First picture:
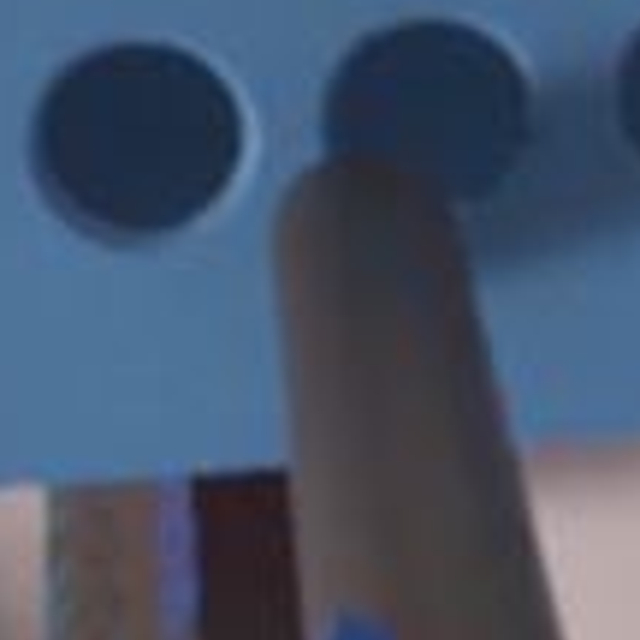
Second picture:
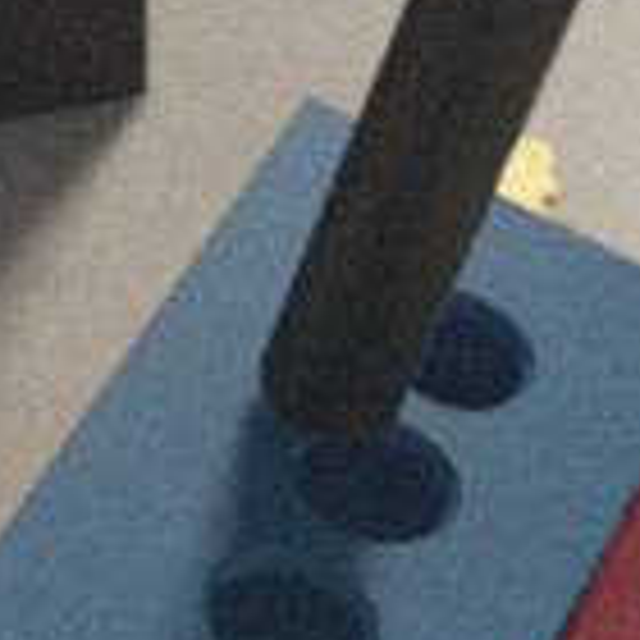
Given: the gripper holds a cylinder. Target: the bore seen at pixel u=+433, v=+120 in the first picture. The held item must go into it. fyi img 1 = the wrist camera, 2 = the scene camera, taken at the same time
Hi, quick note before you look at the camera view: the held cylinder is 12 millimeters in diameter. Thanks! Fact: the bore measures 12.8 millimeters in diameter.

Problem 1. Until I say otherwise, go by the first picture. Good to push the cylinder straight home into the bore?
No. Shift the cylinder 6 mm to the right and 6 mm toward the viewer. Then slide it straight in.
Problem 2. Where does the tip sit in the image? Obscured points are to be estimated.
x=363, y=240
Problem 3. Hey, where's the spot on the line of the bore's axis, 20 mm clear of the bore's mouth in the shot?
x=461, y=230
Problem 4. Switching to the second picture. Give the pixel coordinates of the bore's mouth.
x=375, y=477
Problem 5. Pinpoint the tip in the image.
x=330, y=385
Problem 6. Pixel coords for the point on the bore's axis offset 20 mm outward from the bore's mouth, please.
x=453, y=301
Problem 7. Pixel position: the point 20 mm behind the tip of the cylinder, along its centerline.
x=405, y=207
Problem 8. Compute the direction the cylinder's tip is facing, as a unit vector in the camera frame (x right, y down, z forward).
[-0.33, 0.69, 0.64]
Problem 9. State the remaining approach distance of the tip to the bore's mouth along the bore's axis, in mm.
2 mm
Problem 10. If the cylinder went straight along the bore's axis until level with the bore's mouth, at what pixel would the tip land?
x=322, y=402
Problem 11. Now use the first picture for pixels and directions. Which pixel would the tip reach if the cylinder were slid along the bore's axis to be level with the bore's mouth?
x=361, y=229
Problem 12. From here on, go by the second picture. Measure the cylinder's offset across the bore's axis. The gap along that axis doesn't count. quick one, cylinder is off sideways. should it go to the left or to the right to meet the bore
to the right
